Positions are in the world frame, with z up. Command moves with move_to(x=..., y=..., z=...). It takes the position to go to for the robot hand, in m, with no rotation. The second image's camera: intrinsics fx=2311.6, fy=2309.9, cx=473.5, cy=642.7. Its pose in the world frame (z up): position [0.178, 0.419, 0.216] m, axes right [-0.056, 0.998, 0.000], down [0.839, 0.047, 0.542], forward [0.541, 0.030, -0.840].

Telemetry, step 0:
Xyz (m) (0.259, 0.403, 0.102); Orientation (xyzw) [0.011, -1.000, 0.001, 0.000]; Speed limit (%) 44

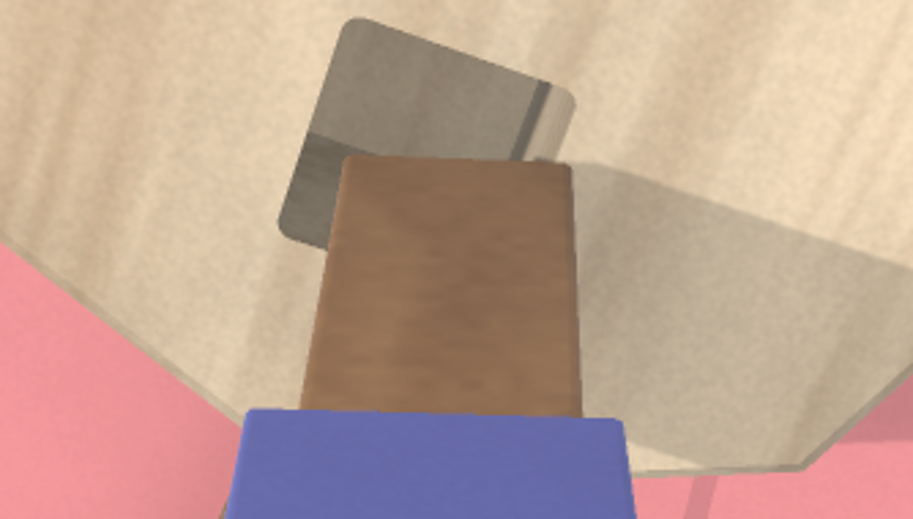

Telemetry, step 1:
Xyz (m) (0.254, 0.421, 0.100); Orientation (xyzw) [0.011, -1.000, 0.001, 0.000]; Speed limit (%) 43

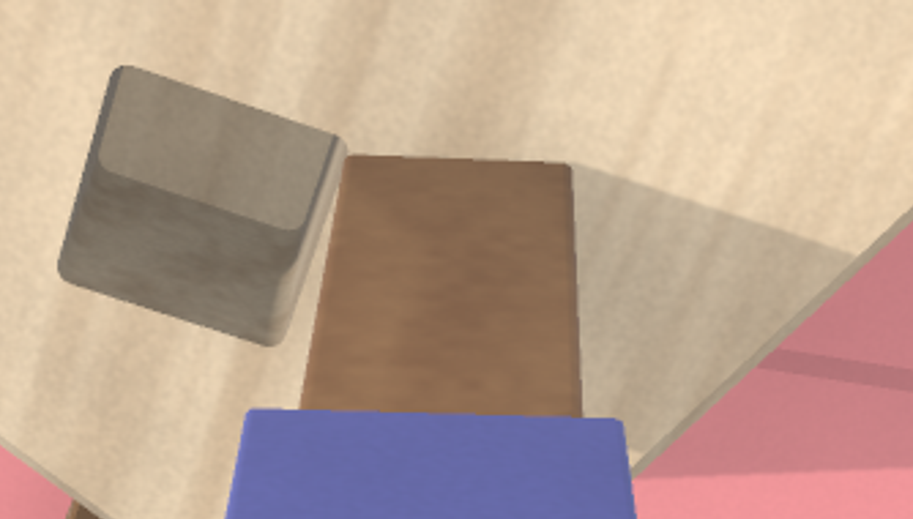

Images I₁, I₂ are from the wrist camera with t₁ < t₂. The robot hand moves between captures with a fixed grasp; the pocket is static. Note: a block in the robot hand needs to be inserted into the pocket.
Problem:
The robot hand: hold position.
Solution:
move_to(x=0.254, y=0.421, z=0.100)

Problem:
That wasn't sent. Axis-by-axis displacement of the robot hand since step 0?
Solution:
(-0.005, 0.018, -0.002)

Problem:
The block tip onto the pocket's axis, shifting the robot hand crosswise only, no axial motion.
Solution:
move_to(x=0.251, y=0.400, z=0.100)
